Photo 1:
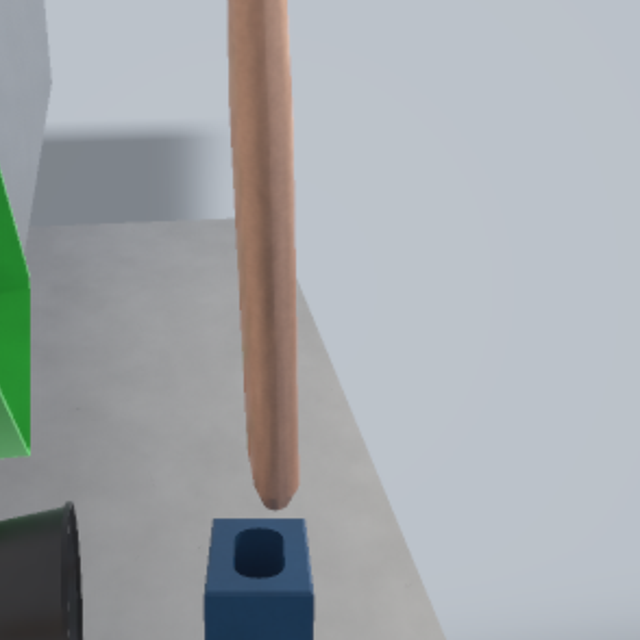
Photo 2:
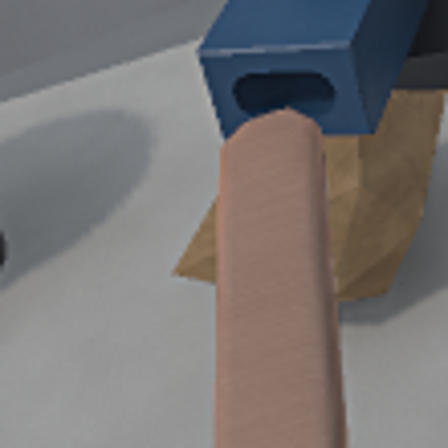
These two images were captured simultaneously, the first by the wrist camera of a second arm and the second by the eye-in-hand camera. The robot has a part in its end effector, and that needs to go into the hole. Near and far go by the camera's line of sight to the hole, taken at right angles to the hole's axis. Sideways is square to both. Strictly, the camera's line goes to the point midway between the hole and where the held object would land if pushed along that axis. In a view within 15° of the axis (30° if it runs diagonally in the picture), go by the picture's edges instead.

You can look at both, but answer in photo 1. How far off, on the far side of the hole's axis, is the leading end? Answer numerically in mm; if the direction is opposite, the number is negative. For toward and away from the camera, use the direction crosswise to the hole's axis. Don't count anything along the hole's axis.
-1.5
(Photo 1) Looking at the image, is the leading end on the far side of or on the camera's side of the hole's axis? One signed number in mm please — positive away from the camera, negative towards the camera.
-1.5
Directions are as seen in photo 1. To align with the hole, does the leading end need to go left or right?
Left
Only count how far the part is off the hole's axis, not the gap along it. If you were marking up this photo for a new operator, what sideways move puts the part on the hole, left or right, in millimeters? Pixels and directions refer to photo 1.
Left, 1.8 mm
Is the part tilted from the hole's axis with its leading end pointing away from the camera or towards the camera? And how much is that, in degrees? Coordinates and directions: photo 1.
Away, 18°
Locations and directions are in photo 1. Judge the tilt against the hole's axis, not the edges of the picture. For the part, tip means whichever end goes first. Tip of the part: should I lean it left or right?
Left.
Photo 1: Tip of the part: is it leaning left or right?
Right.
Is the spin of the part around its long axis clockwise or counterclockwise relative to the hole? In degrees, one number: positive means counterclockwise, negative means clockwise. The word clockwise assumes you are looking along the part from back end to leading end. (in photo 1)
7
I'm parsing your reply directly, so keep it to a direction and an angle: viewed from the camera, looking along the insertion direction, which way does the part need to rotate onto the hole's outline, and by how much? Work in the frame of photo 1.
clockwise 7°
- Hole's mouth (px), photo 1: (259, 551)
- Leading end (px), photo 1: (273, 490)
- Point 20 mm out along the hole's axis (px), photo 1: (259, 399)
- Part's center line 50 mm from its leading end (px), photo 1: (259, 81)
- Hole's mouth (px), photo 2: (284, 94)
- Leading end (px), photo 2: (270, 126)
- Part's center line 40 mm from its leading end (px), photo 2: (278, 382)
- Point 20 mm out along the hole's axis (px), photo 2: (230, 200)
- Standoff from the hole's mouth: 9.0 mm
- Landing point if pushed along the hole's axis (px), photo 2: (293, 81)
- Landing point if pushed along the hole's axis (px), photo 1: (273, 557)
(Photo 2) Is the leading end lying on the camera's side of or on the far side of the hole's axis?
Camera's side
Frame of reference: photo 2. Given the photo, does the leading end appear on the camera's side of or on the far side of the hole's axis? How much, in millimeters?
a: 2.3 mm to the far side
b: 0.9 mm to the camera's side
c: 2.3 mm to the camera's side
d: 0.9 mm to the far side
c
